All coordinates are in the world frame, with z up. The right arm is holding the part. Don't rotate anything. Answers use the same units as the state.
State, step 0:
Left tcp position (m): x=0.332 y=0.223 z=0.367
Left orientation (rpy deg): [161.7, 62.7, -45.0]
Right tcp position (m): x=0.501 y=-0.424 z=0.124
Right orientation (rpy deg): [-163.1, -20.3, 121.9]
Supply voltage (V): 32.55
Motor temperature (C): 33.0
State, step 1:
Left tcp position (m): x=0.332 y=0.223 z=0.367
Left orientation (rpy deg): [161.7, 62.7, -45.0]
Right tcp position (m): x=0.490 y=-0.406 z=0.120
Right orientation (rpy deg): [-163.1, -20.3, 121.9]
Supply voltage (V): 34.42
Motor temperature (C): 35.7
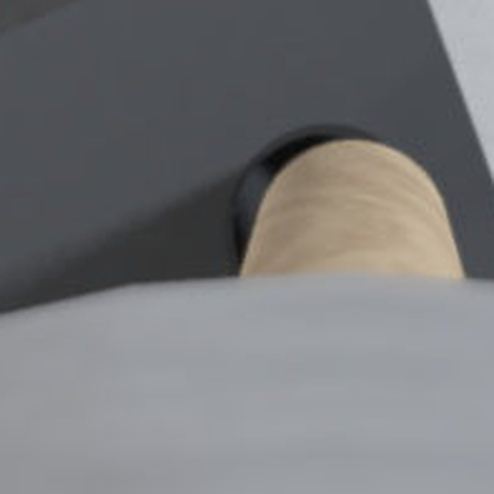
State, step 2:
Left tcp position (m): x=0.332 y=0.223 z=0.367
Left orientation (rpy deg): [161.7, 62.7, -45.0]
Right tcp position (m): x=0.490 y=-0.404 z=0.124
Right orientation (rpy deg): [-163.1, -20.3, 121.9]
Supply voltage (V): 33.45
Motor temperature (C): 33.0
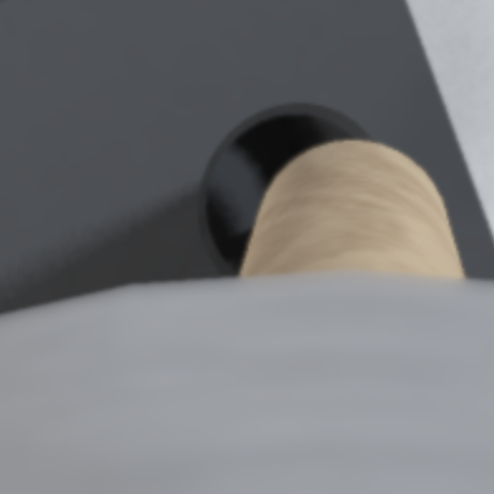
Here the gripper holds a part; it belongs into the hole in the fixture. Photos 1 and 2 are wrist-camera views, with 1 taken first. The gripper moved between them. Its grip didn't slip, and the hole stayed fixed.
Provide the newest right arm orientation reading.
[-163.1, -20.3, 121.9]
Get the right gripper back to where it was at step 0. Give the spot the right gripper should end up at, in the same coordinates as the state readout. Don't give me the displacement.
x=0.501 y=-0.424 z=0.124
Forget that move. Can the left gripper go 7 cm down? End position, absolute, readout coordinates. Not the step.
x=0.332 y=0.223 z=0.297
